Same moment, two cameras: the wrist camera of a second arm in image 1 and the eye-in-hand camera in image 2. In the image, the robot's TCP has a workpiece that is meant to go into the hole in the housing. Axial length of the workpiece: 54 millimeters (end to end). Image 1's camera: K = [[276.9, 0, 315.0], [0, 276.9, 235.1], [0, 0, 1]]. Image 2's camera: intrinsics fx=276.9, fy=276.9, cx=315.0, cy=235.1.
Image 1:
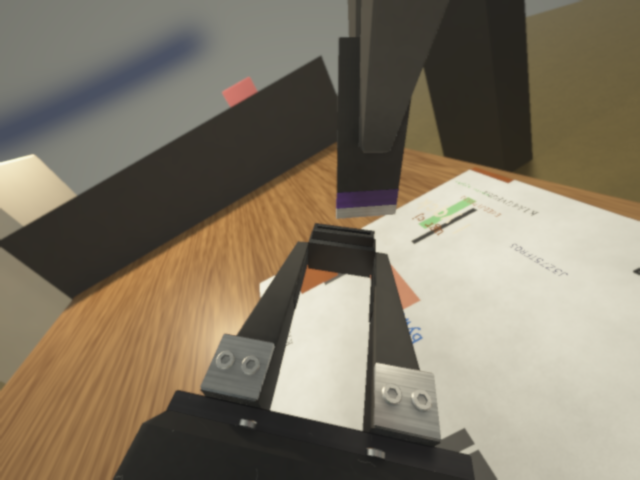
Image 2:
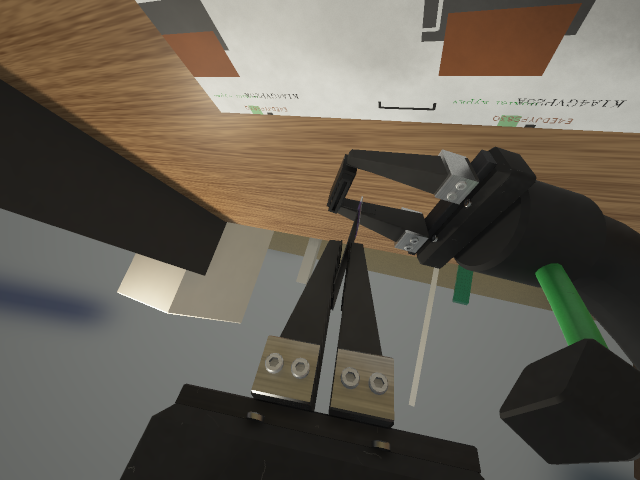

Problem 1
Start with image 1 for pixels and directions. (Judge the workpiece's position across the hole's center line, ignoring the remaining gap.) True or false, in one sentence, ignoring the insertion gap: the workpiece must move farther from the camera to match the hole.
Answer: True, it must move farther from the camera.
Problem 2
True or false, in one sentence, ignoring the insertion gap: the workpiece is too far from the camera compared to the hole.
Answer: False, it is not too far from the camera.
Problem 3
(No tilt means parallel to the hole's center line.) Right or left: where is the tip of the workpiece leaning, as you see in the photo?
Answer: right
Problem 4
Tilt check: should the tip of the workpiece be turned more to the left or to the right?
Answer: left
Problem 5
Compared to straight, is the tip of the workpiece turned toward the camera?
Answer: Yes
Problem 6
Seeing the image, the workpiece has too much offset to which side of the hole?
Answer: The right
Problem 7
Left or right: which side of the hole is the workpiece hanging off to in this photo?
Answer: right
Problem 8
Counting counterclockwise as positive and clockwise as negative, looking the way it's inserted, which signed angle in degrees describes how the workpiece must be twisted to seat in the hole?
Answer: -16°
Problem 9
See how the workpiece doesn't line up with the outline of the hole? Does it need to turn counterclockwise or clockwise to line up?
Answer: clockwise
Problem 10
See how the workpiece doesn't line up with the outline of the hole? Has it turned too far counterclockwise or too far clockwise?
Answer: counterclockwise
